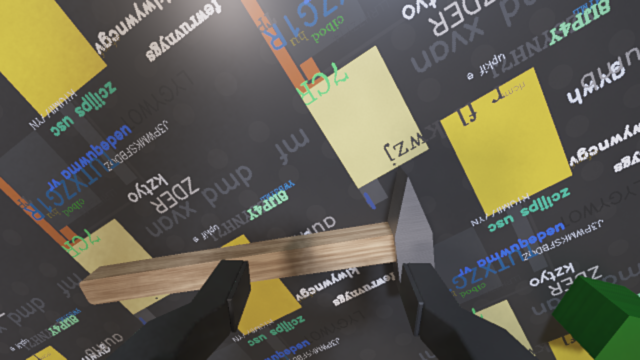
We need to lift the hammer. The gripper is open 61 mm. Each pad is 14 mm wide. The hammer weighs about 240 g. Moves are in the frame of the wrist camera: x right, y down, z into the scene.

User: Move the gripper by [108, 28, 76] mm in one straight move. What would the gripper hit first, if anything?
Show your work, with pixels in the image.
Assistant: Path of the gripper's tip: [324, 276] to [483, 280]
Height above the table: 64 mm to -1 mm
After 94 mm, a finger hits the hammer at [399, 270].
Answer: The hammer
